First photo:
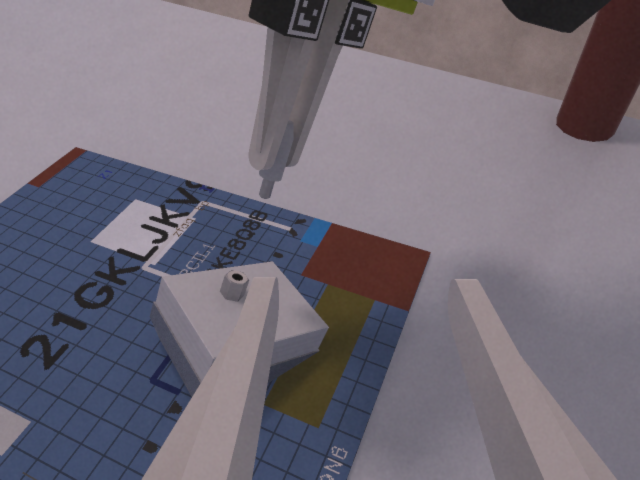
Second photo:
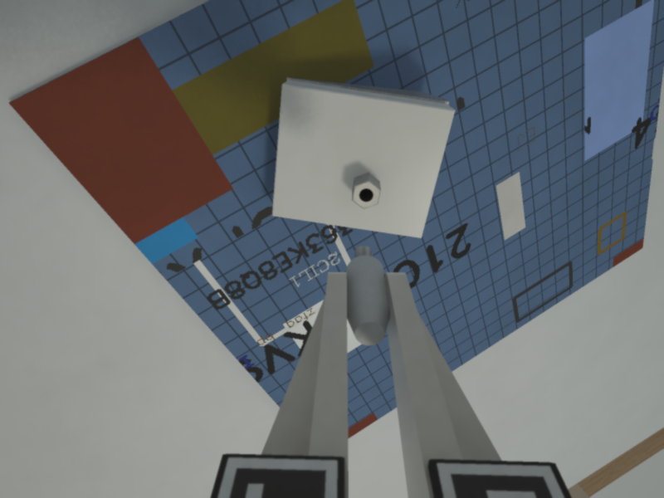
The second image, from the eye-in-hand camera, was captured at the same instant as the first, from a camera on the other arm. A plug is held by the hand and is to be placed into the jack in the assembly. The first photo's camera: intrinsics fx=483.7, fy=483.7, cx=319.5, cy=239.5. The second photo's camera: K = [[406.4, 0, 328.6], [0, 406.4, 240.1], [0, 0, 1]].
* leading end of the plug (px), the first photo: [264, 196]
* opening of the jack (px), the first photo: [237, 277]
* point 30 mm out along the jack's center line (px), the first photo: [254, 228]
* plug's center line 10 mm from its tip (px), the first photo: [269, 177]
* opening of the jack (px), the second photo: [366, 195]
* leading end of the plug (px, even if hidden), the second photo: [363, 252]
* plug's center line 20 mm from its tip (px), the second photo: [366, 289]
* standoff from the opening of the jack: 46.3 mm
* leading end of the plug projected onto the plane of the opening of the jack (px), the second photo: [362, 199]
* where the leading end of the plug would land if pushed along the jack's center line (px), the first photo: [237, 274]
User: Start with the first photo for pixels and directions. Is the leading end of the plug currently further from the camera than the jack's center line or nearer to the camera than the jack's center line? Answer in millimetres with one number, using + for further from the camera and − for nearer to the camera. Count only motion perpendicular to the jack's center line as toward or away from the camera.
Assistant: 2.4
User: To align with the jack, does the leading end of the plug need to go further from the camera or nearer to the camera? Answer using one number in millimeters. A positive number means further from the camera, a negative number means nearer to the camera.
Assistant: -2.4
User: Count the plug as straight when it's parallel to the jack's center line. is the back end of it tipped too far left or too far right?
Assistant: left
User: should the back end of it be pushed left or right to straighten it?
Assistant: right
